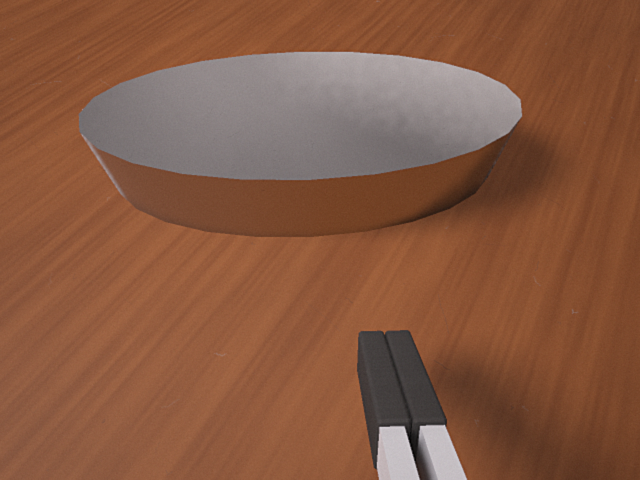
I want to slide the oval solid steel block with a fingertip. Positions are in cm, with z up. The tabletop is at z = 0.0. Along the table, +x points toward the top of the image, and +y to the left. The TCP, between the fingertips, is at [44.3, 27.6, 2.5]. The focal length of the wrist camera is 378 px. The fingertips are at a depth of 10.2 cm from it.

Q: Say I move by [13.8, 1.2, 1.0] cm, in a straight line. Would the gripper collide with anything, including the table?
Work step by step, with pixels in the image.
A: Path of the gripper's tip: [382, 351] to [332, 38]
Height above the table: 2.5 cm to 3.5 cm
After 5.2 cm, a finger hits the oval solid steel block at [339, 177].
Answer: Yes.

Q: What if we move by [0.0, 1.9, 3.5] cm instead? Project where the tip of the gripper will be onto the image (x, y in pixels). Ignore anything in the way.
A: [312, 296]

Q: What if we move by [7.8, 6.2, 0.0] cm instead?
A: [203, 146]

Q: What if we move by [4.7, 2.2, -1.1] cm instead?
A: [305, 231]
